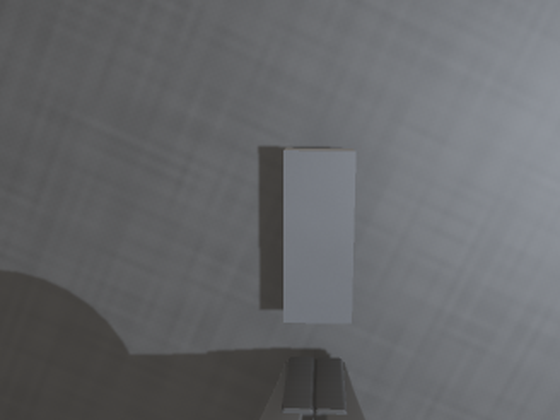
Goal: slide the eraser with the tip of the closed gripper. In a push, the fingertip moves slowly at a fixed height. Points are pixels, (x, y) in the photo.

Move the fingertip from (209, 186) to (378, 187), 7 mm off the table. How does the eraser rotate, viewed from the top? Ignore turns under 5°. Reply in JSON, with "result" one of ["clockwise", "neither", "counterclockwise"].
{"result": "clockwise"}
